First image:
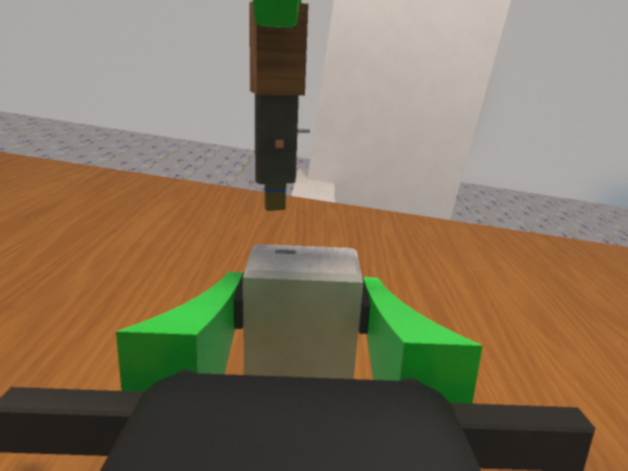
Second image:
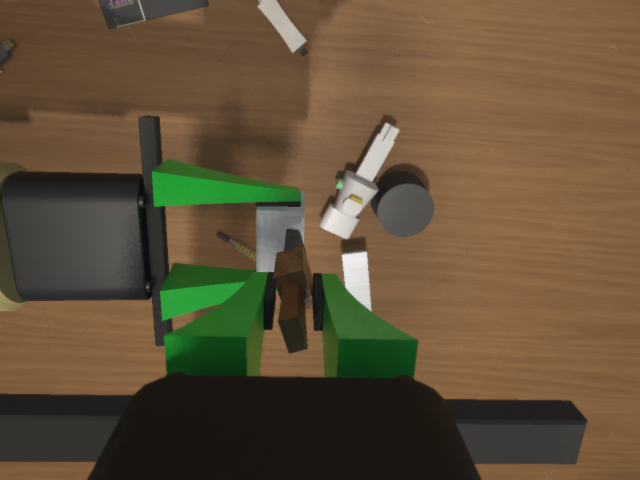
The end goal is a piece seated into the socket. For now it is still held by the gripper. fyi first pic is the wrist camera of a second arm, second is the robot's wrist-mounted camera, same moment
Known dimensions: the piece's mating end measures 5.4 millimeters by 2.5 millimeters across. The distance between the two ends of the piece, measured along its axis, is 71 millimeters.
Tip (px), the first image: [275, 209]
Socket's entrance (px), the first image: [285, 251]
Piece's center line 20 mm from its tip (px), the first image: [276, 131]
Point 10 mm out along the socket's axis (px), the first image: [286, 215]
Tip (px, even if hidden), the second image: [295, 236]
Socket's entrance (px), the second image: [289, 235]
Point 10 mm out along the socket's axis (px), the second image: [289, 244]
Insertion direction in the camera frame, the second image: [-0.04, -0.32, 0.95]
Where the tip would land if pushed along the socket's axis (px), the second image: [296, 228]
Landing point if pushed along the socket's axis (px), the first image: [274, 247]
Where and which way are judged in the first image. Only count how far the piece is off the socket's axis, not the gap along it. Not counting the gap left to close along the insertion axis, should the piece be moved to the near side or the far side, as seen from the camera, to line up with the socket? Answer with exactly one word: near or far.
near
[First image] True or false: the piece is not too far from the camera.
False
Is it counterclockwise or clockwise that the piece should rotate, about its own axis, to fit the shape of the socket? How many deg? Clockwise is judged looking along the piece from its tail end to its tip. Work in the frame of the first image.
18.0° clockwise
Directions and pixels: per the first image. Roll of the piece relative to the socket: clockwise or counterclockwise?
Counterclockwise
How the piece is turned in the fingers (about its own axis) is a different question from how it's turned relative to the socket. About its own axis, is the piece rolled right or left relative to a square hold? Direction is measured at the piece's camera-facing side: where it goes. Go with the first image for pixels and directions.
Right
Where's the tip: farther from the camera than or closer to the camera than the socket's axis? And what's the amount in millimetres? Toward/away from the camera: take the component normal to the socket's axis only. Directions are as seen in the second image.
3.2 mm closer
